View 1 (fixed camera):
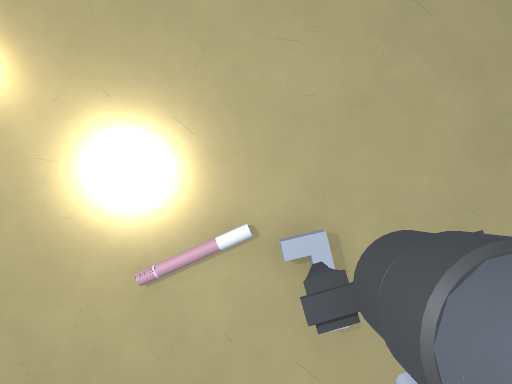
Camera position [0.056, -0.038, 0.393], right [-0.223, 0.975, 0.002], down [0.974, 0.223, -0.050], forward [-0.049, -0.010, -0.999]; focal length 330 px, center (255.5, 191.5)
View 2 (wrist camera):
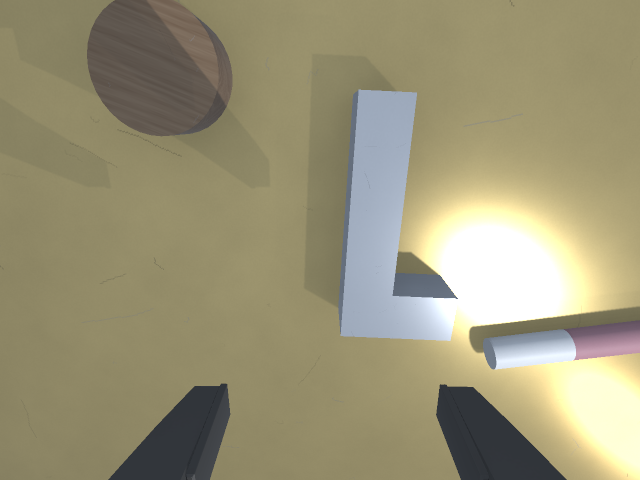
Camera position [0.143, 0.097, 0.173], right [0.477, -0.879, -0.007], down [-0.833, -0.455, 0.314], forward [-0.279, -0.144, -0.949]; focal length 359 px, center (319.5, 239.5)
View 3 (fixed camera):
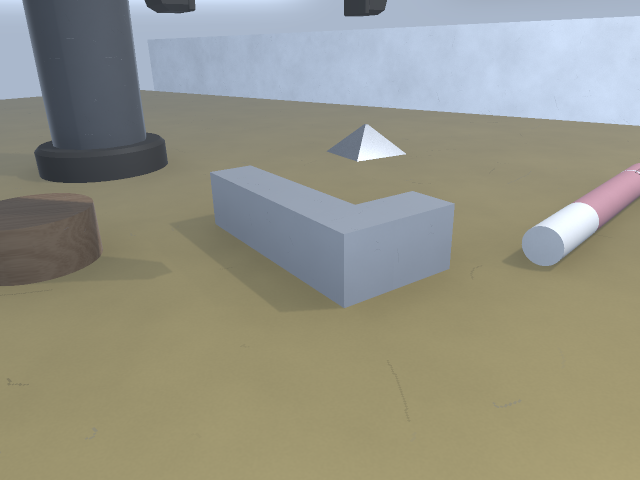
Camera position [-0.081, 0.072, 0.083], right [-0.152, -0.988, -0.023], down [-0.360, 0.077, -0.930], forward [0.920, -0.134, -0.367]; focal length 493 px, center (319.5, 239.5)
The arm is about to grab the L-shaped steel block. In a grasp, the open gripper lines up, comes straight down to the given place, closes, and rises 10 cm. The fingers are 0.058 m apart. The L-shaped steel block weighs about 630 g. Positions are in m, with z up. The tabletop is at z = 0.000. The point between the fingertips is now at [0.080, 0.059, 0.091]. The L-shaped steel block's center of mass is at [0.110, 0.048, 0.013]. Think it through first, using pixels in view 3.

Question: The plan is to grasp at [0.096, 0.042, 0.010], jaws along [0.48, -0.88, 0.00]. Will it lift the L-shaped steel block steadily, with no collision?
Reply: Open fingertips: [266, 263] and [382, 227]
Their height above the table: 0.010 m
Way in: clear.
The fingers overlap it by 0.017 m from their tips.
Width at the pads: 0.021 m
Once gripped, the pads press on it head-on.
Weight: about 630 g
Center of mass: [311, 225], 0.016 m horizontally from the middle of where it's gripped
The pads can hold that.
Answer: Yes.
